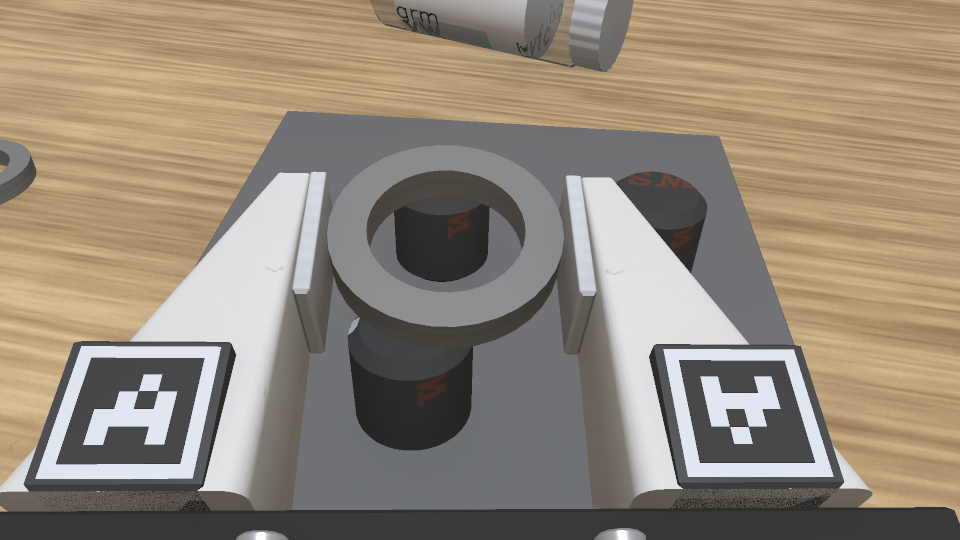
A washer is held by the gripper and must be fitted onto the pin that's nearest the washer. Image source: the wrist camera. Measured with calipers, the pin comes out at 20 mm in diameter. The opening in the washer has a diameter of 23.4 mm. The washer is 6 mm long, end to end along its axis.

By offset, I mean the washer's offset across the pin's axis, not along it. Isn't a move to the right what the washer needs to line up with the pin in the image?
No
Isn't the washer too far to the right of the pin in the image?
Yes
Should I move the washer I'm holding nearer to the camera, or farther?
I should move it nearer.
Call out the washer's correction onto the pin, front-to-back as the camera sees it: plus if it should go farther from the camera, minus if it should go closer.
-3.8 mm
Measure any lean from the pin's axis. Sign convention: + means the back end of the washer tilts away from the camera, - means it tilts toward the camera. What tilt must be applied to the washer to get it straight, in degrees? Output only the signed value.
+14
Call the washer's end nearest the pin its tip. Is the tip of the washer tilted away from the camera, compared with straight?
Yes
